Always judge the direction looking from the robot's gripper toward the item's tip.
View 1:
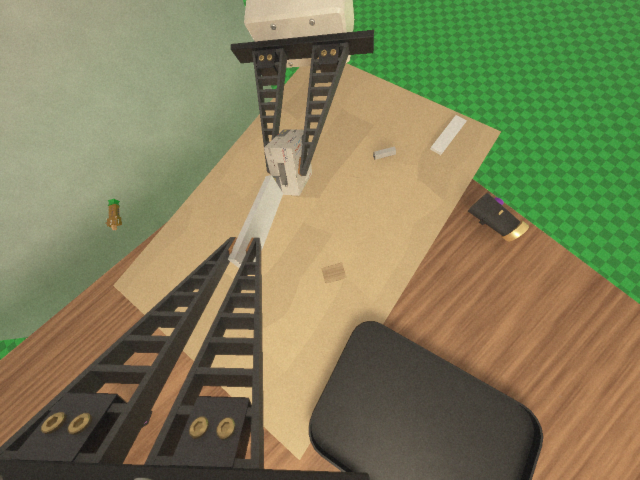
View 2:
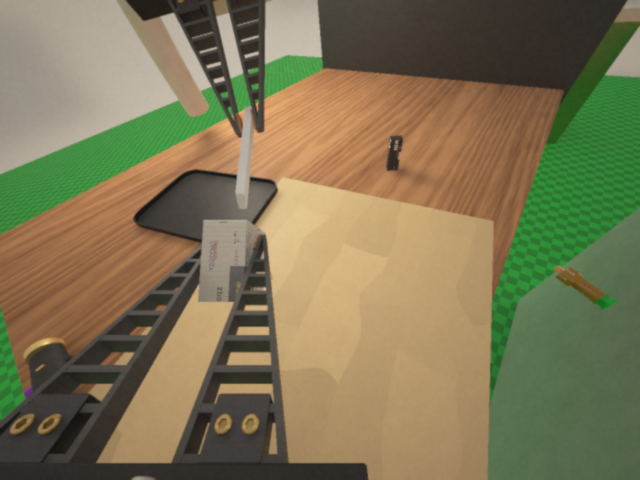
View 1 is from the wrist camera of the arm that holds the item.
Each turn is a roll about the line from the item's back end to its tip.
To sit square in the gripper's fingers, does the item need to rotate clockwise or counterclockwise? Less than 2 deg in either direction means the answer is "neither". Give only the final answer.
Clockwise
